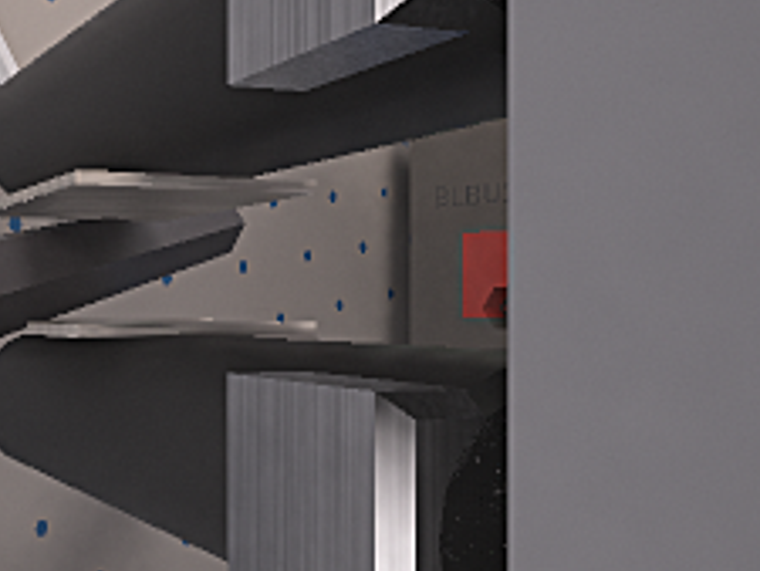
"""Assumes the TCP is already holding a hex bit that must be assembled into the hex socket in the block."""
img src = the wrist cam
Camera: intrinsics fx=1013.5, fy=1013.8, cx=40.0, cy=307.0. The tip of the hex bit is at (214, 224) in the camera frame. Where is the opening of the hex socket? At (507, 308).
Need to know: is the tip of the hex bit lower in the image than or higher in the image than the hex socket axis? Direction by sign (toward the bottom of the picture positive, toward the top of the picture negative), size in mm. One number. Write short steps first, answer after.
Tip at (214, 224), hex socket at (507, 308)
Gap along the axis ≈ 77.4 mm
Pushed straight in, it lands at (465, 248)
Its miss has a component of 57.1 px toward the top of the picture
Scale that way ≈ 5.54 px/mm
Offset = 57.1 / 5.54 = 10.3 mm
Answer: -10.3
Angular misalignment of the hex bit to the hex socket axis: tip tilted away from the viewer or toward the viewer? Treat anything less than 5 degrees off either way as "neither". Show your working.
If it were straight, the hex bit would be seen about 36° from end-on
It's seen about 18° from end-on
Its rear end leans 36 - 18 = 18° toward the viewer, so its tip points away from the viewer
Answer: Away
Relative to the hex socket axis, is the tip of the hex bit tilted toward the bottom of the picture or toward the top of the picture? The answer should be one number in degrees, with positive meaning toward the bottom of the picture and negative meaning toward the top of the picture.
-8
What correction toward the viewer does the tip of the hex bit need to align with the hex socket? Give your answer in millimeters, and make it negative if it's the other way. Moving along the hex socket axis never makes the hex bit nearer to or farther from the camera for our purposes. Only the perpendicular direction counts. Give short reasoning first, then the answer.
Tip at (214, 224), hex socket at (507, 308)
Gap along the axis ≈ 77.4 mm
Pushed straight in, it lands at (465, 248)
Its miss has a component of 46.1 px away from the viewer
Scale that way ≈ 5.6 px/mm
Offset = 46.1 / 5.6 = 8.2 mm
Answer: 8.2
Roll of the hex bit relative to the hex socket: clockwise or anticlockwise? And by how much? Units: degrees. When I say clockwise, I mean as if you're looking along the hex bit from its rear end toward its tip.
0 degrees
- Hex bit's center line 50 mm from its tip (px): (39, 272)
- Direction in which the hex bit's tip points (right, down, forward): [0.46, -0.16, 0.88]
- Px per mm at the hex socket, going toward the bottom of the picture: 5.6
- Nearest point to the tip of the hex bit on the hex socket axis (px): (263, 308)
